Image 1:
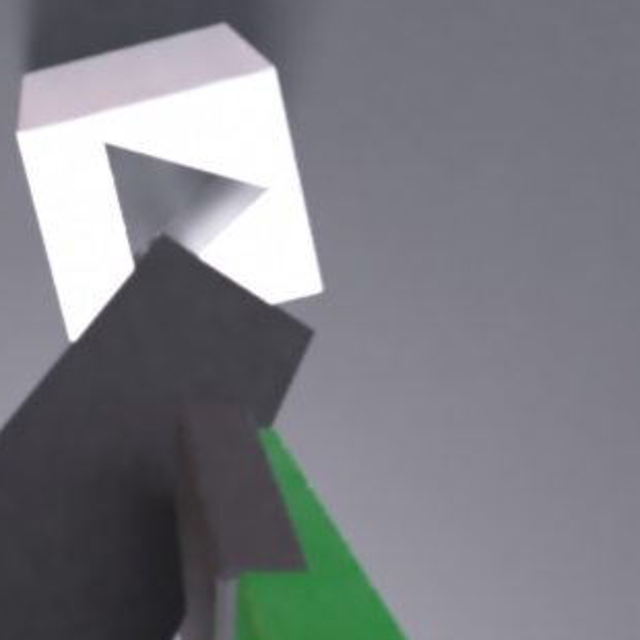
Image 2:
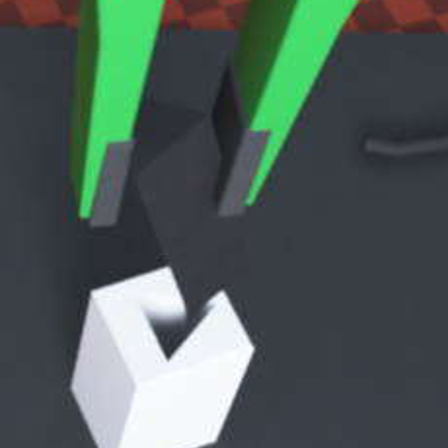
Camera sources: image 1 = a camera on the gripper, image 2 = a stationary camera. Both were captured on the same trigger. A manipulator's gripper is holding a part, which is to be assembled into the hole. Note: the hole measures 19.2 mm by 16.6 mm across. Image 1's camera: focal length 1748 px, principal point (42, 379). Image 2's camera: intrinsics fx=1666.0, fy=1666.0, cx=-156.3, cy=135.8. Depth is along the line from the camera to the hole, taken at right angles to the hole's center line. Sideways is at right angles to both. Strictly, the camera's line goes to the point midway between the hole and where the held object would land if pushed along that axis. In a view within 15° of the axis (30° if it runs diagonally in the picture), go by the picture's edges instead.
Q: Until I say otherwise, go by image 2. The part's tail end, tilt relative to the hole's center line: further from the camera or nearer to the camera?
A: nearer
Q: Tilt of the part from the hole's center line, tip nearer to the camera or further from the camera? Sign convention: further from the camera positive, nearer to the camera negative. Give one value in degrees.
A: 12
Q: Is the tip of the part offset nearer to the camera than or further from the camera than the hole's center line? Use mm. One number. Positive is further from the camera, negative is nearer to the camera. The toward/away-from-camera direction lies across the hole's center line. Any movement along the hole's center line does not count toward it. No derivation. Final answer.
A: -3.4
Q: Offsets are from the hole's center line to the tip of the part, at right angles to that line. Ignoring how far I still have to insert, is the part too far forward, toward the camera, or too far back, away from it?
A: It's too far forward.
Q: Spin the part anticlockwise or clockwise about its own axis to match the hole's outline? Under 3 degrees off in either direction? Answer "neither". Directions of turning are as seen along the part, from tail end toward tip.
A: anticlockwise
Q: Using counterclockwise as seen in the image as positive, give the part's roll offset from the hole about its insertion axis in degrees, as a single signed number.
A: -14
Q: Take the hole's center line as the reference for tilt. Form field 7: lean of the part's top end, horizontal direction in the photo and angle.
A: Left, 13°
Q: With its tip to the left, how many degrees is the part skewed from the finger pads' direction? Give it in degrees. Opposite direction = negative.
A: -17
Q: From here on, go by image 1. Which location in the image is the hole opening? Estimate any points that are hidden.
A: (172, 212)
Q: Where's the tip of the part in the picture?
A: (211, 321)
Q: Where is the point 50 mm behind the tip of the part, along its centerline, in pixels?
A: (61, 562)
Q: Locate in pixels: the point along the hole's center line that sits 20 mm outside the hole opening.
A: (186, 252)
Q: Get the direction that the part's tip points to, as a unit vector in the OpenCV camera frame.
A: [0.29, -0.35, 0.89]
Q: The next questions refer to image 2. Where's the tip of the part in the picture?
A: (204, 277)
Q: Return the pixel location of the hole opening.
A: (172, 318)
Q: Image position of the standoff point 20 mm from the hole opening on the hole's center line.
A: (185, 276)
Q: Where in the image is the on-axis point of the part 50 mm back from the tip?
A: (171, 180)
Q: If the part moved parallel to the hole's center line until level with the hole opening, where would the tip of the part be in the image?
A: (184, 337)
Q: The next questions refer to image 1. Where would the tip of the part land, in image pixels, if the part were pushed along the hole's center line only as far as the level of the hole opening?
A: (187, 256)
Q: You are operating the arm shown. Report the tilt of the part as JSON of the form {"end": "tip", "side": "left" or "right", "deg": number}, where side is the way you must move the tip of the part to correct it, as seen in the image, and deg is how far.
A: {"end": "tip", "side": "left", "deg": 17}
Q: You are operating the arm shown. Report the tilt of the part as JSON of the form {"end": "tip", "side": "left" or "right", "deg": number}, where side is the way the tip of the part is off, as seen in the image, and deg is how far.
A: {"end": "tip", "side": "right", "deg": 17}
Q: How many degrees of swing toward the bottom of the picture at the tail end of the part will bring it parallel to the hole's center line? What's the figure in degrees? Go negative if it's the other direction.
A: -5
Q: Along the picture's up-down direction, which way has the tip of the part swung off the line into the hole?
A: Upward
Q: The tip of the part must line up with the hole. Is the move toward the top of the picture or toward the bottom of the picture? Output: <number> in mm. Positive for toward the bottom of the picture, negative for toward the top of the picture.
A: -4.7
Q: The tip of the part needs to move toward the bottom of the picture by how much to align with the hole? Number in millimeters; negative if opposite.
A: -4.7
